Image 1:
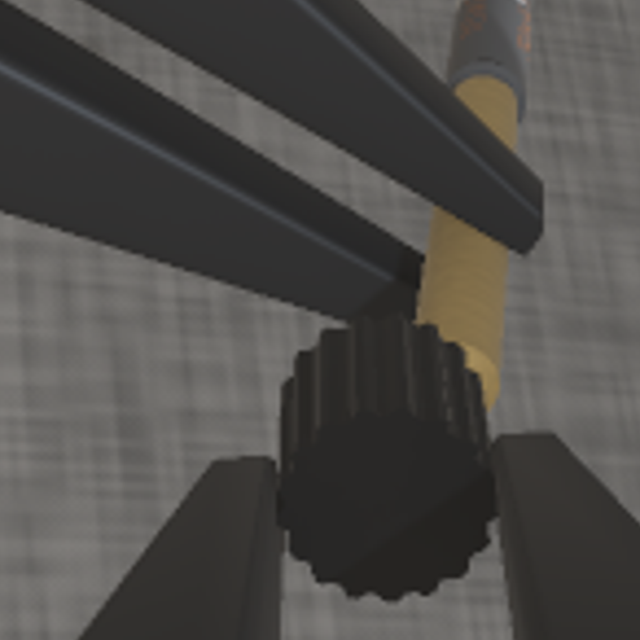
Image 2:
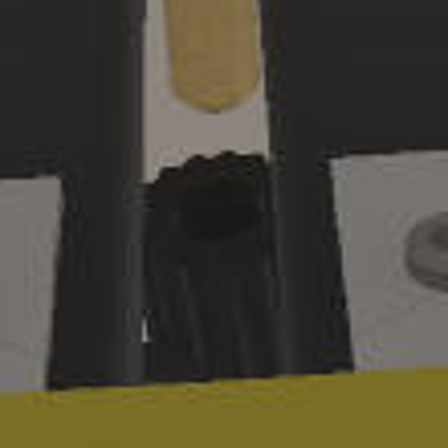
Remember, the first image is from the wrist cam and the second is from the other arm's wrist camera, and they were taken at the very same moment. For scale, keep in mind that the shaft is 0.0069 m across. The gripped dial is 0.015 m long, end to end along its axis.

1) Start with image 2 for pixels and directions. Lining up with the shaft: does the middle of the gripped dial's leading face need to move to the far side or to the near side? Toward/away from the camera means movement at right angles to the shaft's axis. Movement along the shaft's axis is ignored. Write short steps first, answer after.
Image 2: leading end at (217, 210), shaft at (216, 98)
Image 1: leading end at (382, 406), shaft at (451, 393)
Let g be the gap along the axis, d the offset away from image 2's camera, and s the offset to the right in image 2
s ≈ -0.6 mm
In image 2 it looks 8.4 mm out along the axis: 0.84 g - 0.54 d = 8.4
In image 1 it looks -4.7 mm across the axis (right is positive): 0.88 d + 0.48 s = -4.7
Solving: g = 6.8 mm, d = -5.0 mm
So: far side
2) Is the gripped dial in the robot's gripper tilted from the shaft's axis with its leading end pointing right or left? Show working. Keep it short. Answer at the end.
Leading end at (217, 210)
10 mm back along its center line: (234, 306)
If it were straight, that would be at (225, 313)
The difference has a component of 9.7 px right
At about 12.77 px/mm, that's 9.7 / 12.77 = 0.8 mm
Its tail end leans asin(0.8 / 10) = 5° that way, so its leading end points left
So: left
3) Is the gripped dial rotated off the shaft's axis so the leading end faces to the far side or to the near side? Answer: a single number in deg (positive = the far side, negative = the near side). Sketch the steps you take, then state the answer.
Leading end at (217, 210)
10 mm back along its center line: (234, 306)
If it were straight, that would be at (225, 313)
The difference has a component of 5.7 px to the far side
At about 7.89 px/mm, that's 5.7 / 7.89 = 0.7 mm
Its tail end leans asin(0.7 / 10) = 4° that way, so its leading end points to the near side
So: -4
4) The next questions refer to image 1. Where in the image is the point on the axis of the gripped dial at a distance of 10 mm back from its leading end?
(385, 474)
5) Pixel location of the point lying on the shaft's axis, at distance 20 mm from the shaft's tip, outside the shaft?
(435, 534)
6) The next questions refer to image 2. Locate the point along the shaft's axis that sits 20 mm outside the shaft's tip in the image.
(232, 304)
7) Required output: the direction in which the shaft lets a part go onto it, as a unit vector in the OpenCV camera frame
[-0.09, -0.89, -0.44]
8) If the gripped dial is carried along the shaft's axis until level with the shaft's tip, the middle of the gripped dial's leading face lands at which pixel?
(211, 136)
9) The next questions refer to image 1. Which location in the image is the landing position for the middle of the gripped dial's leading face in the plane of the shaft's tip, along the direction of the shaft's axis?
(389, 363)
